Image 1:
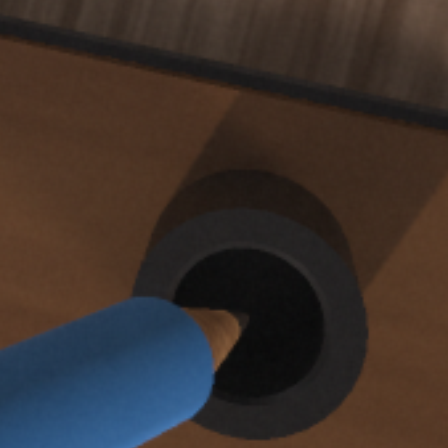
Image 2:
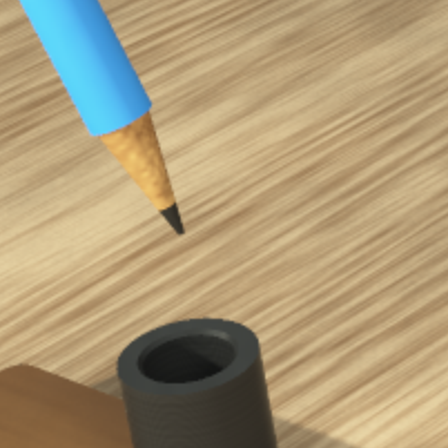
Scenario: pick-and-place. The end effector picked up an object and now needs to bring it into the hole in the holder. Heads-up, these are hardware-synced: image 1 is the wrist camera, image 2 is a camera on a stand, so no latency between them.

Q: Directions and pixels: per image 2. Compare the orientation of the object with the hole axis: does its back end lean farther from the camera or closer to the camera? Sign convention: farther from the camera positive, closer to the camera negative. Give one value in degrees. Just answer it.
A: 11.9

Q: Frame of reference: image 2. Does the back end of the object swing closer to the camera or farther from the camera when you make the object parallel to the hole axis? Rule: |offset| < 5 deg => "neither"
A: Closer

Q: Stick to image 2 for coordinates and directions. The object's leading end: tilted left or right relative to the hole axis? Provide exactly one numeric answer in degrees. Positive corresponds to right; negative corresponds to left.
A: 15.9

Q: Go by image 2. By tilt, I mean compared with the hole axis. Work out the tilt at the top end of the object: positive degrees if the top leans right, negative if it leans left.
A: -15.9°

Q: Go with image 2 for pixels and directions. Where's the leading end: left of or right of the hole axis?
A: Right

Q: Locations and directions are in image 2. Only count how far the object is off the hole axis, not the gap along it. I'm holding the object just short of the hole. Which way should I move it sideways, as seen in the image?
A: Left.

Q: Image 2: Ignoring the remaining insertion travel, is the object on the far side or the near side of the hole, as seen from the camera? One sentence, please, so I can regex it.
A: It is on the far side.

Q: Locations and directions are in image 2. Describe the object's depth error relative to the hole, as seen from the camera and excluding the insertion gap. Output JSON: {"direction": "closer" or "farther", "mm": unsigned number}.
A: {"direction": "farther", "mm": 2.8}

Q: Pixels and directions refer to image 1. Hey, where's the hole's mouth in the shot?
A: (246, 323)

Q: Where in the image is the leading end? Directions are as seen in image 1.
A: (243, 318)

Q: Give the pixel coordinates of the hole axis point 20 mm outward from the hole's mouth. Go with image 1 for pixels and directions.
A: (244, 372)

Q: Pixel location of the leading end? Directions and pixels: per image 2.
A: (181, 233)

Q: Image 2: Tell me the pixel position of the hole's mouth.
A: (188, 355)

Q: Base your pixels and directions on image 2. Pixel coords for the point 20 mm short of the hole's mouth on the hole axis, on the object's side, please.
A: (163, 230)

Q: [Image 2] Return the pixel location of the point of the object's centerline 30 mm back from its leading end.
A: (79, 38)

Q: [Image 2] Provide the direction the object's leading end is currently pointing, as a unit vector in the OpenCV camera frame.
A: [0.37, 0.85, 0.36]

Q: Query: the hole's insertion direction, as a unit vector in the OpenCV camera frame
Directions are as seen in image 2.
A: [0.06, 0.86, 0.50]

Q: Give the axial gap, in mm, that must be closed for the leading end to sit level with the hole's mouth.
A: 17.4 mm

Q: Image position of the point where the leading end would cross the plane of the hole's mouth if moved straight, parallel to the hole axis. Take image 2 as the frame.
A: (202, 342)

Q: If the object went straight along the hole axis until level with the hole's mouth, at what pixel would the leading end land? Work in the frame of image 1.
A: (245, 280)
